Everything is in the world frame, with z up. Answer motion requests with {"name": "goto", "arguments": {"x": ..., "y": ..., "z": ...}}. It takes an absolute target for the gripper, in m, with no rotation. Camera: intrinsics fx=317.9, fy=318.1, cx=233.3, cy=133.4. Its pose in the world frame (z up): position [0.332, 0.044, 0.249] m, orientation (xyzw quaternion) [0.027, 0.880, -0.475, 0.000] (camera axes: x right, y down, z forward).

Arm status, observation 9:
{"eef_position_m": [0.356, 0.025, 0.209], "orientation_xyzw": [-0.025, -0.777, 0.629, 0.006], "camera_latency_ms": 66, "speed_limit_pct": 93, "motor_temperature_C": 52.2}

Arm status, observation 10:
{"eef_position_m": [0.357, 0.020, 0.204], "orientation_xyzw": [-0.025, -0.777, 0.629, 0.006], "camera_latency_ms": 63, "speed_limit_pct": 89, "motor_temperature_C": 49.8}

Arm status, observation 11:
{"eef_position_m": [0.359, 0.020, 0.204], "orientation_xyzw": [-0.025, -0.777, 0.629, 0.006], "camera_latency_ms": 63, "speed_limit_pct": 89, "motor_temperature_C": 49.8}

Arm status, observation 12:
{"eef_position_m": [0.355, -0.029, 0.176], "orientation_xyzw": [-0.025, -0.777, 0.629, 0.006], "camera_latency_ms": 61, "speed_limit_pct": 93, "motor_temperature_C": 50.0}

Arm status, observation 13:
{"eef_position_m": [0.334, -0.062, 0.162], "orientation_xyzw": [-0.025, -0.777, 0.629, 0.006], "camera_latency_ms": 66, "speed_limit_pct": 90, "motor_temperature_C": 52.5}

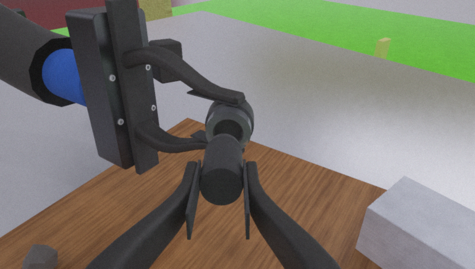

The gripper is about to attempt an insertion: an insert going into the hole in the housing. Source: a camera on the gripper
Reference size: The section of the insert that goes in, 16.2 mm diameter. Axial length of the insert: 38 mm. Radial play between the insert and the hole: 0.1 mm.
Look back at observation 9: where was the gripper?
[0.356, 0.025, 0.209]
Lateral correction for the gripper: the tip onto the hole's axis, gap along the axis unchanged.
{"name": "goto", "arguments": {"x": 0.334, "y": -0.062, "z": 0.158}}
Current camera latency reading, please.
66 ms
